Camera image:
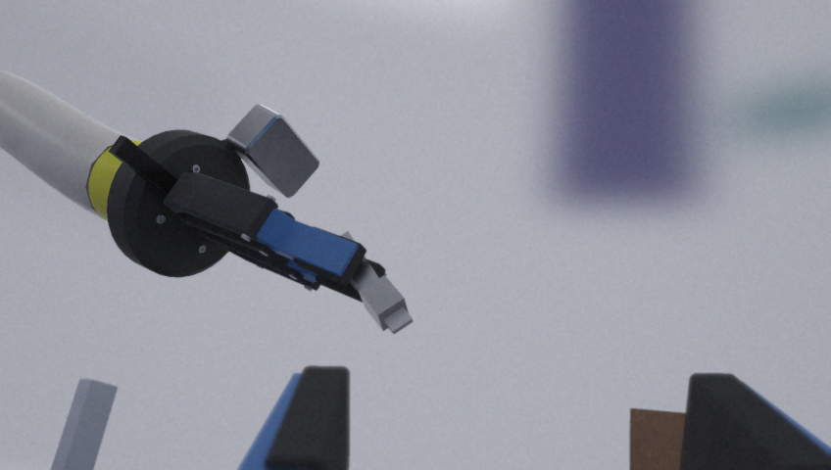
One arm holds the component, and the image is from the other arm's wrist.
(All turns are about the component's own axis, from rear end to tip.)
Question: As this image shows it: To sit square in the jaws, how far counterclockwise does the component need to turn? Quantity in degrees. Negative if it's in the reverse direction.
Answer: 16.3
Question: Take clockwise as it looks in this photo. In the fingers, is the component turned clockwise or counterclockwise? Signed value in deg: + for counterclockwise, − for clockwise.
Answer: -16.3
